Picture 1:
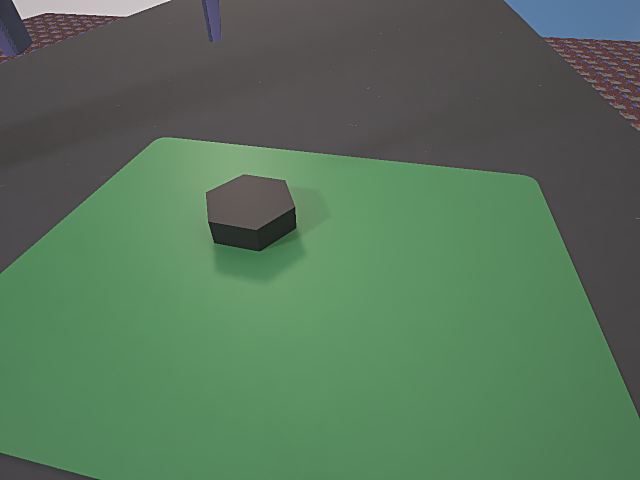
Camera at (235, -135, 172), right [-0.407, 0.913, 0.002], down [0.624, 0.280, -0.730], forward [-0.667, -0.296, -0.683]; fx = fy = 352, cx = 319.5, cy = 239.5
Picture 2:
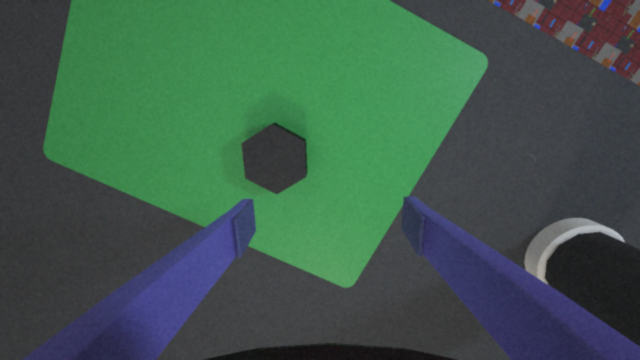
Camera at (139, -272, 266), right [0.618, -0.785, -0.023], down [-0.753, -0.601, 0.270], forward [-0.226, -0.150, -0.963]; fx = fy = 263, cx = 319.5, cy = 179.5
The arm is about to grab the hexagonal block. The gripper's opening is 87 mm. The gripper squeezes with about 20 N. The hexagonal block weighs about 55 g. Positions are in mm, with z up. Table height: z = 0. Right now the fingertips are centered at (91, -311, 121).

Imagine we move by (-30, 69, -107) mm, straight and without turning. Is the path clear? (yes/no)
no
